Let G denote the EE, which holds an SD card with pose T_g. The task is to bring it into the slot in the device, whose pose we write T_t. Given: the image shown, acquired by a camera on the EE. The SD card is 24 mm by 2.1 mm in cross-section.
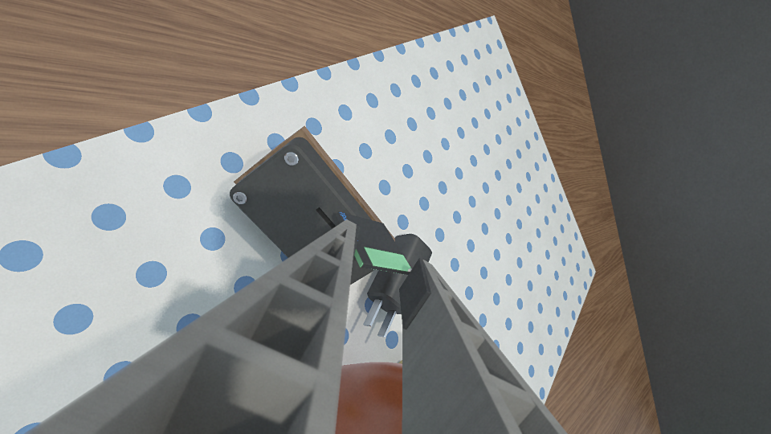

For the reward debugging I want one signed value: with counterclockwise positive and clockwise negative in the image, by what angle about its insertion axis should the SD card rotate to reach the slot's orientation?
-25°
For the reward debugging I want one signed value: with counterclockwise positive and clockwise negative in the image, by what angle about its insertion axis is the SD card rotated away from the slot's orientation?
25°
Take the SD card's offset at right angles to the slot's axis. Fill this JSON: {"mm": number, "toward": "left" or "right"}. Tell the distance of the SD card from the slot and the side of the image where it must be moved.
{"mm": 11.4, "toward": "left"}
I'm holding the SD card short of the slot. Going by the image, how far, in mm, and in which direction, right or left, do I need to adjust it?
11.4 mm, left
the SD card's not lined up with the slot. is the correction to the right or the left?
to the left
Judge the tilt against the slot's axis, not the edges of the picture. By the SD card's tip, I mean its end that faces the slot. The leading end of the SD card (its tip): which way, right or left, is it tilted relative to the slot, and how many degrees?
Left, 24°
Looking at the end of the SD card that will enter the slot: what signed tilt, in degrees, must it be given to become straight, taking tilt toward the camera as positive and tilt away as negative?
-9°
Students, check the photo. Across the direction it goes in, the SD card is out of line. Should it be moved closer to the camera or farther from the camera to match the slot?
Farther
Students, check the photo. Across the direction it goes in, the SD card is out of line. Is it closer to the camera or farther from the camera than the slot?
Closer
